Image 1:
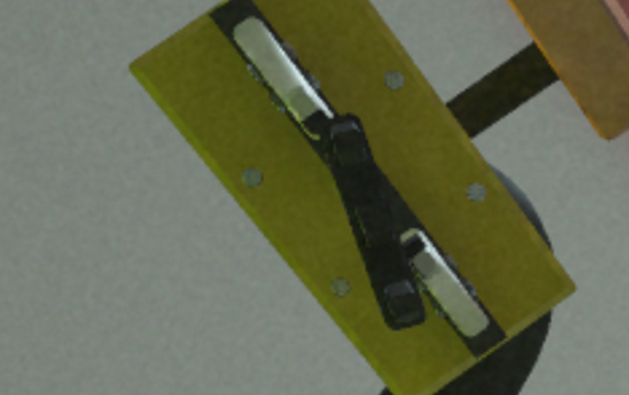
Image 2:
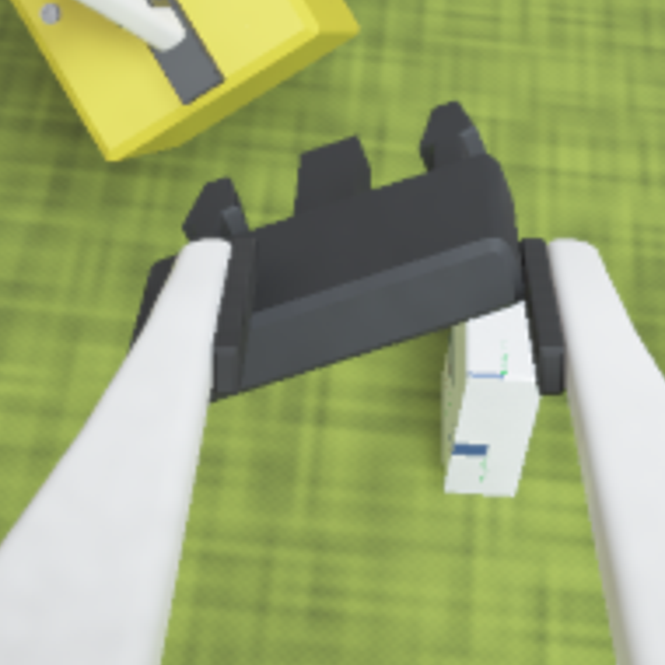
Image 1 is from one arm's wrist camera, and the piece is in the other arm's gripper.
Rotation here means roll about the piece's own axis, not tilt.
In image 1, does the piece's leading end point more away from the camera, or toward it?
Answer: toward
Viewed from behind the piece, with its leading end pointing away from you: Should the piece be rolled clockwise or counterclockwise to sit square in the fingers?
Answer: clockwise
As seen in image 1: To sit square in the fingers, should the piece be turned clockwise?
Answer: no
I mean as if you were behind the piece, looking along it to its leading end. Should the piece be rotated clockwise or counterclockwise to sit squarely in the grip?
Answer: clockwise
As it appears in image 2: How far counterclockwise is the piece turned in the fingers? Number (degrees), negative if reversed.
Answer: 20
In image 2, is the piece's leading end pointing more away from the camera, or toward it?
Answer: away
